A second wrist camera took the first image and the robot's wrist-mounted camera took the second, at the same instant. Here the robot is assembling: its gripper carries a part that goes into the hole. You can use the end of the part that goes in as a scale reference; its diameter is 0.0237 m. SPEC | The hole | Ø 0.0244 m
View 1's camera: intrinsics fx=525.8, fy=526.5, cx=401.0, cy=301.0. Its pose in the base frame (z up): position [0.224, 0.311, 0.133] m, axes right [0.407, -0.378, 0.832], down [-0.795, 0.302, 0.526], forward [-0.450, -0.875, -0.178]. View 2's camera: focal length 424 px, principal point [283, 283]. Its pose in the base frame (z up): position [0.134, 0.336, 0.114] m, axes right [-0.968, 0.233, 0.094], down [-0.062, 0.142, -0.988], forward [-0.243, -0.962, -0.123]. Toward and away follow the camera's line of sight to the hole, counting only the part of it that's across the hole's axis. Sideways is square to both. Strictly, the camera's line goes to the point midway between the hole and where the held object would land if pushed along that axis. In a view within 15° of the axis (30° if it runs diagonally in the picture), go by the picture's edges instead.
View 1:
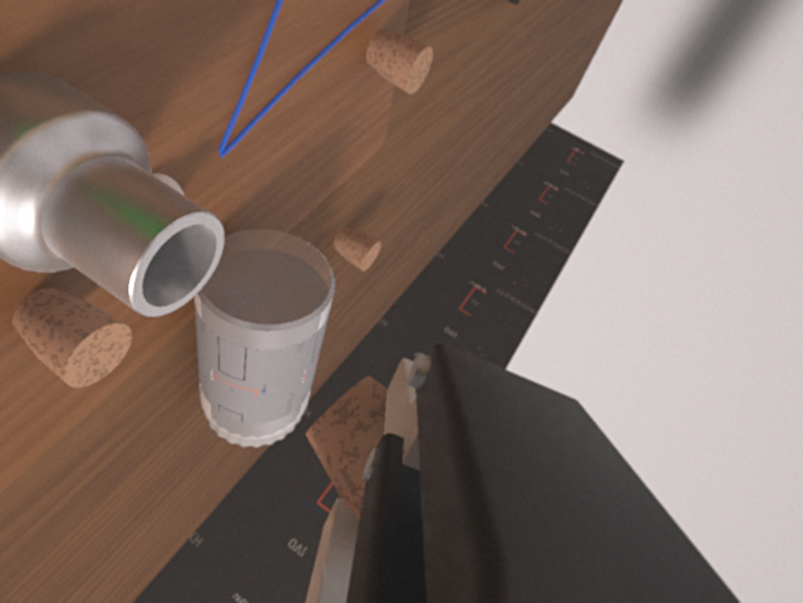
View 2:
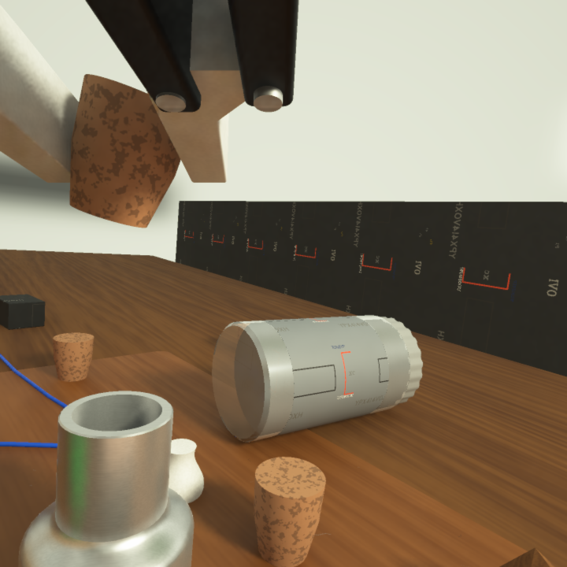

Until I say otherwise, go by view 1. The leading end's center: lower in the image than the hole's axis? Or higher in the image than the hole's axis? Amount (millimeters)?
6 mm lower

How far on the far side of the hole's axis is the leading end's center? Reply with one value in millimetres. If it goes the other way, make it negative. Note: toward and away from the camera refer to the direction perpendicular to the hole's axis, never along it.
-12

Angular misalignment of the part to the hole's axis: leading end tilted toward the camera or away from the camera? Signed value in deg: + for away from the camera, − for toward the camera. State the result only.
-4

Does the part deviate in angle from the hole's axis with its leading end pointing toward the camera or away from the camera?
toward

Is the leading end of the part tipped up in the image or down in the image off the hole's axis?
up
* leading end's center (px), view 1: [338, 404]
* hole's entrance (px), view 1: [181, 266]
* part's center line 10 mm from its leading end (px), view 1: [370, 440]
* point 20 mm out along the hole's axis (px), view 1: [242, 307]
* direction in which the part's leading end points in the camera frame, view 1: [-0.68, -0.71, 0.14]
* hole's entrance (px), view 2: [118, 411]
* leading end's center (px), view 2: [109, 215]
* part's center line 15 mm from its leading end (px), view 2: [126, 155]
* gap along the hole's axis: 56 mm
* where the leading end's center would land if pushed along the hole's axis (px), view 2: [100, 432]
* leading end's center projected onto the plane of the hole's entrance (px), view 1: [143, 270]
